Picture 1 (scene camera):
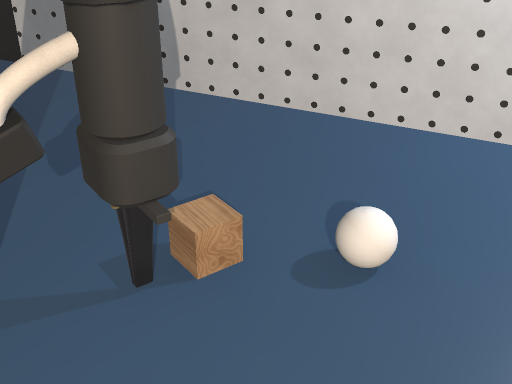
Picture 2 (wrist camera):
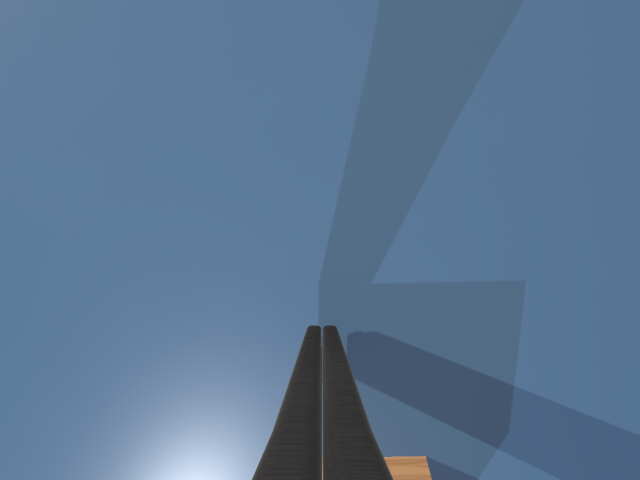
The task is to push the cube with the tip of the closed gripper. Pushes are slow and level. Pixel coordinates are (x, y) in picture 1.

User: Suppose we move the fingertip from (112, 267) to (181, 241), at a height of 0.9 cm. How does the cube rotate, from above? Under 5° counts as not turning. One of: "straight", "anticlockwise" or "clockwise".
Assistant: clockwise
